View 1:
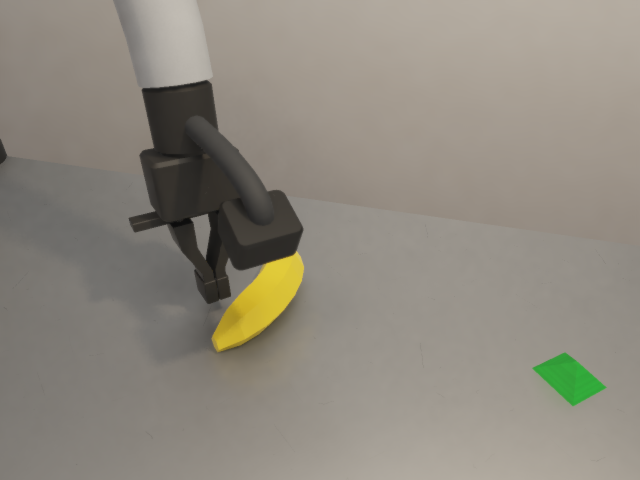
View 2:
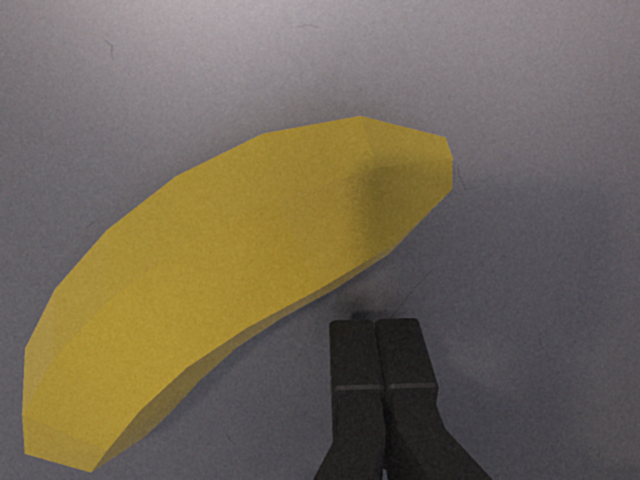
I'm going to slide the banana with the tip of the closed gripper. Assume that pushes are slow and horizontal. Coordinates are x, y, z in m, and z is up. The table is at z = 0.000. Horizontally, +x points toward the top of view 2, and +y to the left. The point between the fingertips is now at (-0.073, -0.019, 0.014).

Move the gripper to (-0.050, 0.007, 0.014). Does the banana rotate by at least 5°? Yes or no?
Yes

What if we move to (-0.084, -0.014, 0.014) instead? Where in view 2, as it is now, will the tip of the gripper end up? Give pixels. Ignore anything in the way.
(347, 402)

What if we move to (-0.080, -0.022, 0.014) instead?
(382, 386)
